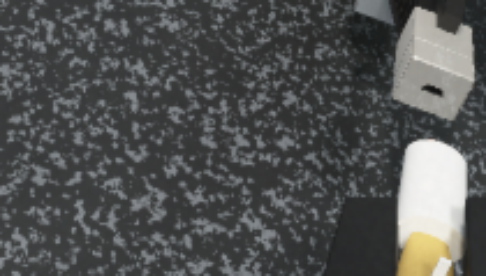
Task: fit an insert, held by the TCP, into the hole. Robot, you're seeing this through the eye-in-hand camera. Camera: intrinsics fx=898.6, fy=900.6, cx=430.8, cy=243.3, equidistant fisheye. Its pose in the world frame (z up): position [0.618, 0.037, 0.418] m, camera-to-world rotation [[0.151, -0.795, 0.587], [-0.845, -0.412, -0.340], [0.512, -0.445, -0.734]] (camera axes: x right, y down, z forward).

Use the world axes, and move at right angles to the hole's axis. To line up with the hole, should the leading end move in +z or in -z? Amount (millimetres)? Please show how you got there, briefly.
Move right ≈ -0.9 mm, along [0.14, -0.85, 0.51]
Move away from the camera ≈ 2.2 mm, along [-0.22, -0.53, -0.82]
z: -0.9 × 0.51 + 2.2 × -0.82 = -2.3 mm
Answer: 2.3 mm -z

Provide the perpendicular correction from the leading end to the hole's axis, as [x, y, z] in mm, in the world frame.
[-0.6, -0.4, -2.3]

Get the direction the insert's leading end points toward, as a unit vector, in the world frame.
[0.92, -0.11, -0.37]

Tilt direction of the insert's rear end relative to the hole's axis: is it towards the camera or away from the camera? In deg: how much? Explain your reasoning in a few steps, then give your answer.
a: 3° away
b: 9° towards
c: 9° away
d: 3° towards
If it were straight, the insert would be seen about 34° from end-on
It's seen about 25° from end-on
Its rear end leans 34 - 25 = 9° towards the camera, so its leading end points away from the camera
Answer: b

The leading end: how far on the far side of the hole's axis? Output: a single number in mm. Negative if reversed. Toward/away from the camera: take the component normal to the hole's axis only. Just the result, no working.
-2.2

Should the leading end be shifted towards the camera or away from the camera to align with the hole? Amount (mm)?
2.2 mm away
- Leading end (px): (437, 144)
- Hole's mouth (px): (433, 90)
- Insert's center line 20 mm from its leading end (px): (433, 196)
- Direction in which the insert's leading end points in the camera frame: [0.04, -0.52, 0.85]
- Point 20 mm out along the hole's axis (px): (432, 145)
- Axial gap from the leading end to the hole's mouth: 22.9 mm
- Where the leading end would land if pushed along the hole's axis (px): (437, 80)
